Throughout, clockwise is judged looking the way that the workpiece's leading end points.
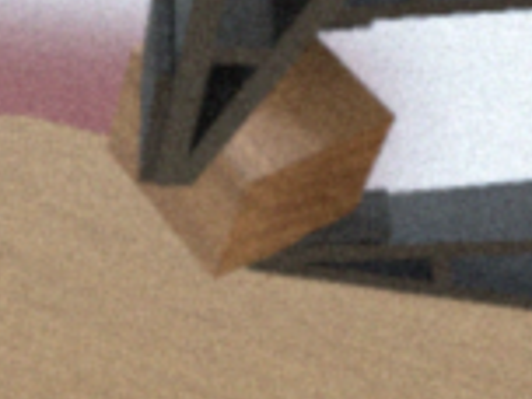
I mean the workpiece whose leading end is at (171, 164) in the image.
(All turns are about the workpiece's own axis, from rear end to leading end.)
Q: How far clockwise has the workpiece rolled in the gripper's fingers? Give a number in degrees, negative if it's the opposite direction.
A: -31
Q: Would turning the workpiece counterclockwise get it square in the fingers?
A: no
